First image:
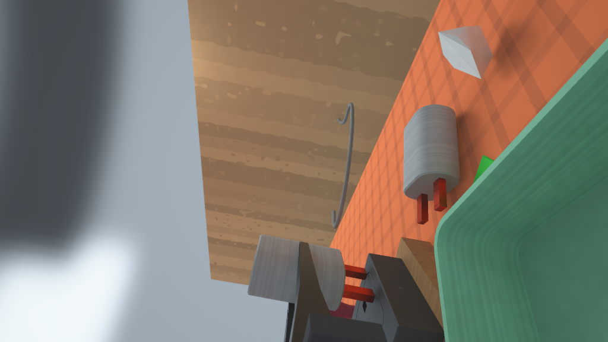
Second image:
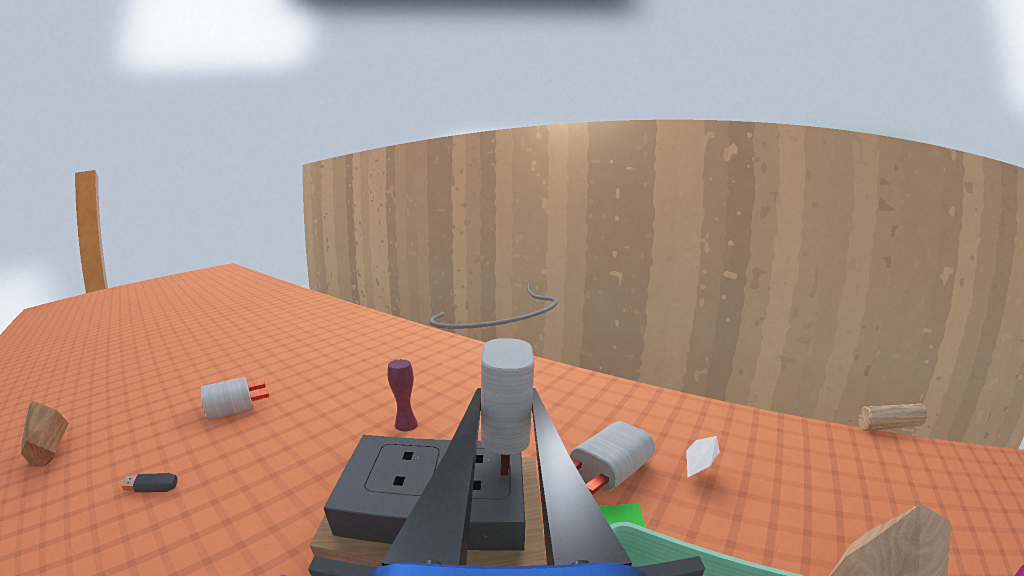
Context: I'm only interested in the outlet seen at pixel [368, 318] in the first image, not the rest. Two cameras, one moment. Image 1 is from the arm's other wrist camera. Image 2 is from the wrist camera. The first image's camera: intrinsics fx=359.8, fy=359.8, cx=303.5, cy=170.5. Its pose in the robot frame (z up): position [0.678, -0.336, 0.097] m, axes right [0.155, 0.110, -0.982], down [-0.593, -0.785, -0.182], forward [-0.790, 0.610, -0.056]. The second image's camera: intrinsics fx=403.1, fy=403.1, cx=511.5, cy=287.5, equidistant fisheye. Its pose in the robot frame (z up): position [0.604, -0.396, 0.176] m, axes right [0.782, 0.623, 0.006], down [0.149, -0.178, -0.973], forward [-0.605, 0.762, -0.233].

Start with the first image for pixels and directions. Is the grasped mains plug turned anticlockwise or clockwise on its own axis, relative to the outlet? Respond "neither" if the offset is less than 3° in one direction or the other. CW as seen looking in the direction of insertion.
neither
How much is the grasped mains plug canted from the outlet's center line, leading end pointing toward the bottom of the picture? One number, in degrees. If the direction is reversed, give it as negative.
1
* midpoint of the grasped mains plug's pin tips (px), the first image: (369, 284)
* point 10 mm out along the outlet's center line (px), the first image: (349, 315)
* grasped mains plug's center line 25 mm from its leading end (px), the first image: (324, 276)
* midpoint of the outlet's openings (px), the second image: (477, 471)
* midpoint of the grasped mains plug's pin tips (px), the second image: (504, 459)
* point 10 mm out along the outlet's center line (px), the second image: (476, 456)
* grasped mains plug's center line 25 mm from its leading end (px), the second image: (505, 421)
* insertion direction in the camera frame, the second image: [-0.01, 0.97, 0.23]
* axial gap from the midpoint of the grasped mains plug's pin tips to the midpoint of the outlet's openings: 1.1 mm
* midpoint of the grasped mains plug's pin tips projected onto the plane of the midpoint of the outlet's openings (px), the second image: (504, 461)
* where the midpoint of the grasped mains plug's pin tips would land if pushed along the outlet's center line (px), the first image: (371, 284)
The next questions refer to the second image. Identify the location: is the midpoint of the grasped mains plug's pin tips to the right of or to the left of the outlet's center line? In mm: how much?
right, 14.6 mm
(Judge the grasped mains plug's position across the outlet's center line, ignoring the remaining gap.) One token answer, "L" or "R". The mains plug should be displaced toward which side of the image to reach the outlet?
L
